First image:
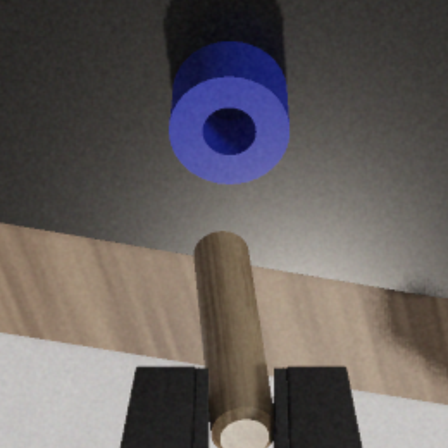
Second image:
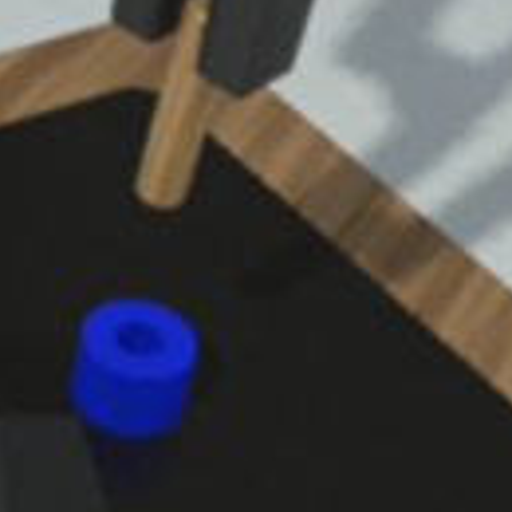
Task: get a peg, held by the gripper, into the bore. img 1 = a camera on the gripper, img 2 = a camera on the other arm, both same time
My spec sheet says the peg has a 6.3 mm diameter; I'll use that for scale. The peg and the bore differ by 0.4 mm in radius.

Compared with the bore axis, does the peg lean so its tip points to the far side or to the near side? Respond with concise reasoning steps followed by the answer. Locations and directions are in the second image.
Tip at (159, 193)
10 mm back along its center line: (176, 136)
If it were straight, that would be at (173, 132)
The difference has a component of 3.8 px to the near side
At about 4.68 px/mm, that's 3.8 / 4.68 = 0.8 mm
Its rear end leans asin(0.8 / 10) = 5° that way, so its tip points to the far side
Answer: far side
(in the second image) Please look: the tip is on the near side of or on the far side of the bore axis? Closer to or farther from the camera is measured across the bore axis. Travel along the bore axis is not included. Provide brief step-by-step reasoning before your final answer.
The second image: tip at (159, 193), bore at (139, 338)
The first image: tip at (220, 250), bore at (229, 131)
Let g be the gap along the axis, d the offset away from the second image's camera, and s the offset to the right in the second image
s ≈ -1.5 mm
In the second image it looks 18.7 mm out along the axis: 0.74 g + 0.67 d = 18.7
In the first image it looks 13.4 mm out along the axis: 0.46 g - 0.73 d - 0.51 s = 13.4
Solving: g = 26.1 mm, d = -0.9 mm
Answer: near side
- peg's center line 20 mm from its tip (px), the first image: (235, 363)
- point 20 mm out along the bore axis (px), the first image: (228, 211)
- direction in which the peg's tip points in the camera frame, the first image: [-0.09, -0.54, 0.84]
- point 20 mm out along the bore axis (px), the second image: (163, 228)
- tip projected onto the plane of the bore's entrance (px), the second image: (127, 340)
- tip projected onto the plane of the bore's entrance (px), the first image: (223, 142)
